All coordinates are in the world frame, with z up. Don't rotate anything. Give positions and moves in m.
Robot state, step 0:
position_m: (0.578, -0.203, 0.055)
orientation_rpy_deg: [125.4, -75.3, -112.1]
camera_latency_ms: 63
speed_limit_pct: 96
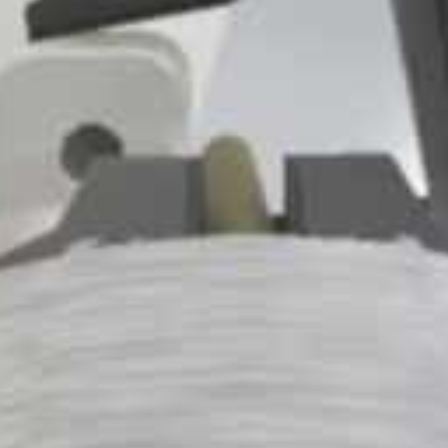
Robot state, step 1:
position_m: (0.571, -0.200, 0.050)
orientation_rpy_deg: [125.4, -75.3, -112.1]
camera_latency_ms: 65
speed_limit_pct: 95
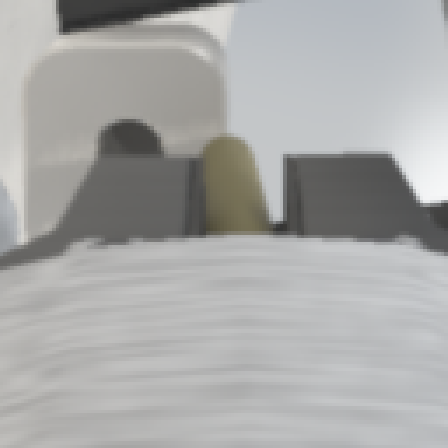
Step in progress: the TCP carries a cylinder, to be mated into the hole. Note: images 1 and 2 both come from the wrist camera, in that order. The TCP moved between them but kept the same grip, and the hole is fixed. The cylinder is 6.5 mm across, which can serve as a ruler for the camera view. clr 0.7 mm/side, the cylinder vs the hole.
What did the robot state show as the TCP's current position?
(0.571, -0.200, 0.050)
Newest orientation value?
[125.4, -75.3, -112.1]
